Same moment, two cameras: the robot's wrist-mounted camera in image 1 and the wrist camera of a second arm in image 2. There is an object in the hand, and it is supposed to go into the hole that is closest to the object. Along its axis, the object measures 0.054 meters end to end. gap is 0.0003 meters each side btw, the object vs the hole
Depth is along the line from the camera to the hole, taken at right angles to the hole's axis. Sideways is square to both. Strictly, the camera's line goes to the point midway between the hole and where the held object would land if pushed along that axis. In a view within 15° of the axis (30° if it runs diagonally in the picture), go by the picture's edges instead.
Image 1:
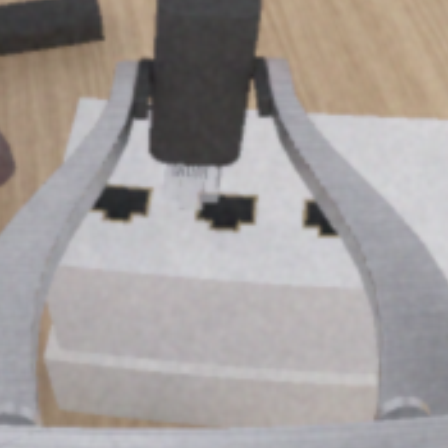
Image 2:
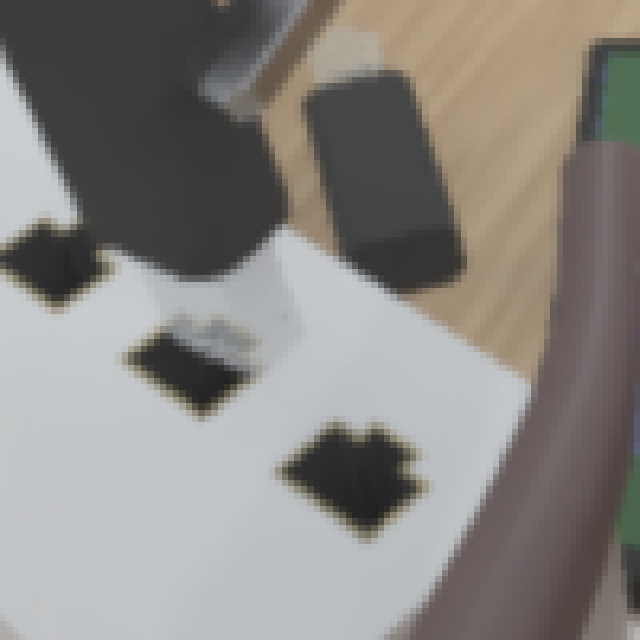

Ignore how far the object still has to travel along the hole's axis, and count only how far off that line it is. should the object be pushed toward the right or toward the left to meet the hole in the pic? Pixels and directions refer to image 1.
toward the right
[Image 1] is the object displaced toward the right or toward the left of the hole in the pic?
toward the left
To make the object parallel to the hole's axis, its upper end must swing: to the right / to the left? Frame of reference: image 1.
Left
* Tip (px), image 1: (189, 190)
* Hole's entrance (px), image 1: (226, 208)
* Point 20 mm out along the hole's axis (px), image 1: (227, 149)
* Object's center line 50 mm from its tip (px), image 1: (208, 12)
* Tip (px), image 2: (239, 336)
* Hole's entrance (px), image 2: (191, 365)
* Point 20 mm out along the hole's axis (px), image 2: (140, 221)
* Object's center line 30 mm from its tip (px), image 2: (134, 89)
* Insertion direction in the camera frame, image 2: [0.06, 0.70, 0.71]
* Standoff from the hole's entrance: 7.8 mm
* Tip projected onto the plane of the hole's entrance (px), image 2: (256, 390)
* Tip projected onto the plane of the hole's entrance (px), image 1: (190, 212)
